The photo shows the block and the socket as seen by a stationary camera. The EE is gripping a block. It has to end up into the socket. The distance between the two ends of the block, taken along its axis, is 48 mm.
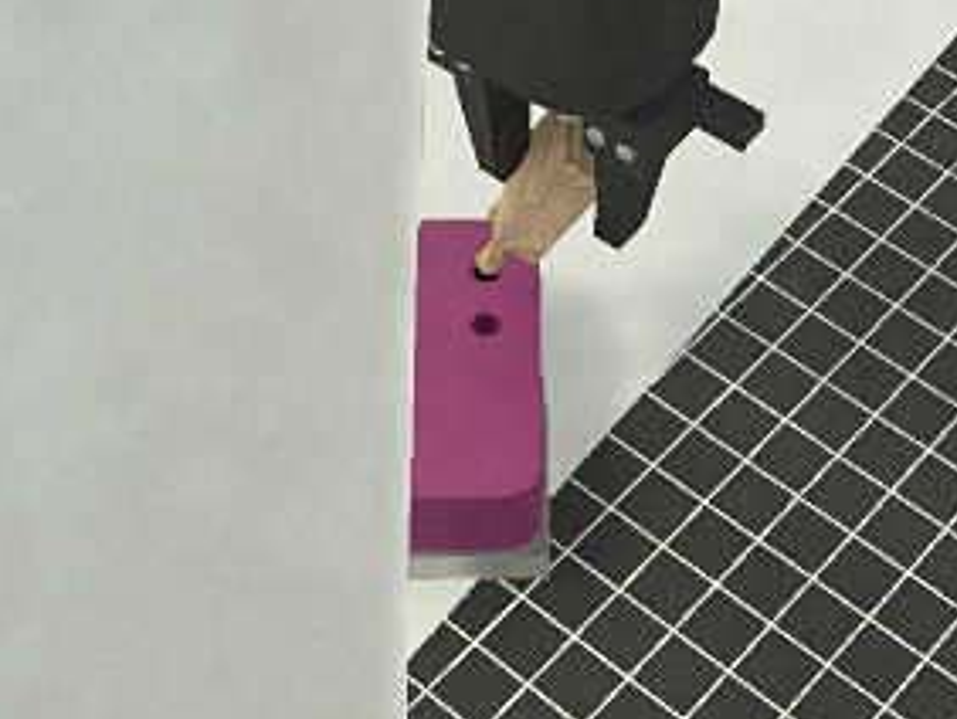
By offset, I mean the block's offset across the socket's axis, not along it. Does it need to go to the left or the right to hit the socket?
left
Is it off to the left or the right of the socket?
right
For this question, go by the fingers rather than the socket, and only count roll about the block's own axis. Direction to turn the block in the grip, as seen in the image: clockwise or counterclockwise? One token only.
clockwise
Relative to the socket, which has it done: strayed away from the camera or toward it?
away
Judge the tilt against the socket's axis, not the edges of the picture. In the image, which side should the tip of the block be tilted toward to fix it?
Right
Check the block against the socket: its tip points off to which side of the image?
Left
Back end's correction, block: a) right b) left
b
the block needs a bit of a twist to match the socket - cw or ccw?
ccw
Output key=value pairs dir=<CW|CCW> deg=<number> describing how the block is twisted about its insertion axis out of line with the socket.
dir=CW deg=10
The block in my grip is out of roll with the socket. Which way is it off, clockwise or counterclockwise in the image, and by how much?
Clockwise, by 10°.
